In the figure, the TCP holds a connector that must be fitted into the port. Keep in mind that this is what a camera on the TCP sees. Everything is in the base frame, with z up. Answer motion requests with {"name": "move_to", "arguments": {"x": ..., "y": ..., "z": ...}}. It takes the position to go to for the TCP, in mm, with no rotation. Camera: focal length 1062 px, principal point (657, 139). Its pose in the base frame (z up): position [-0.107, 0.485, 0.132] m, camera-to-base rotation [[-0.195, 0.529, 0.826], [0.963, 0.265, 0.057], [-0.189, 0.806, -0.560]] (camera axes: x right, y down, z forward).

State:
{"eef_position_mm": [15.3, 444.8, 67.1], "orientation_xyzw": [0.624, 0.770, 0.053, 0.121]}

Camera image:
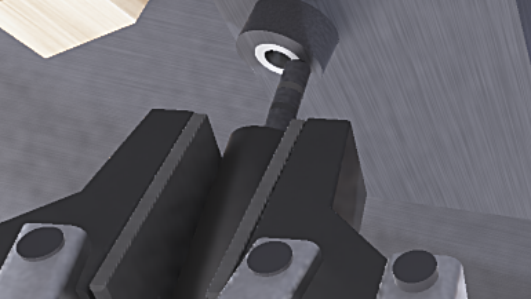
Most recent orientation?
[0.624, 0.770, 0.053, 0.121]
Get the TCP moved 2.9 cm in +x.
{"name": "move_to", "arguments": {"x": 44.3, "y": 444.8, "z": 67.1}}
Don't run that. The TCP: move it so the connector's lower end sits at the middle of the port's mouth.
{"name": "move_to", "arguments": {"x": 15.9, "y": 441.8, "z": 66.8}}
